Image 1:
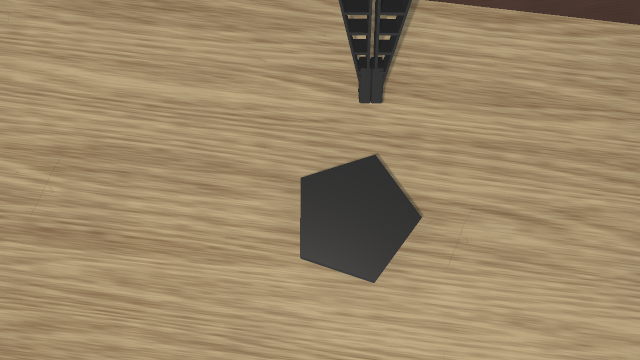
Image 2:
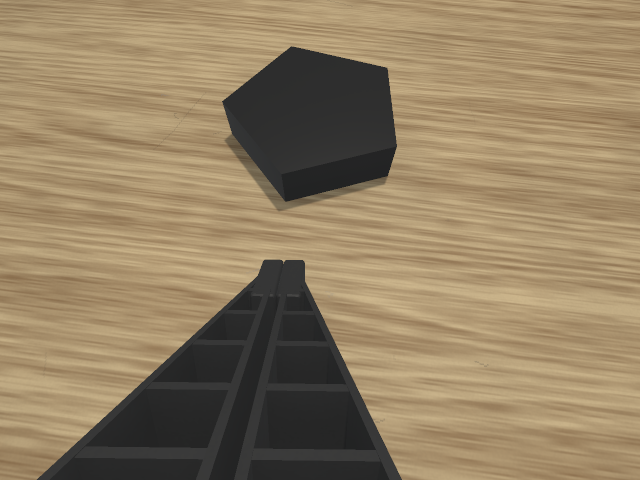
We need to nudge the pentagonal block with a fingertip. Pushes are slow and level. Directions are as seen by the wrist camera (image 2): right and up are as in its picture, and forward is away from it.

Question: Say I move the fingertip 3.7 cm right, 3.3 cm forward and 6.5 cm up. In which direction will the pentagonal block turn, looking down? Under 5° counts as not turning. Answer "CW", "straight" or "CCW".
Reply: CCW

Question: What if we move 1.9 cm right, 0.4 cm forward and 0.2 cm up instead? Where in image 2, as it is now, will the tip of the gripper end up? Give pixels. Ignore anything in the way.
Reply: (336, 275)
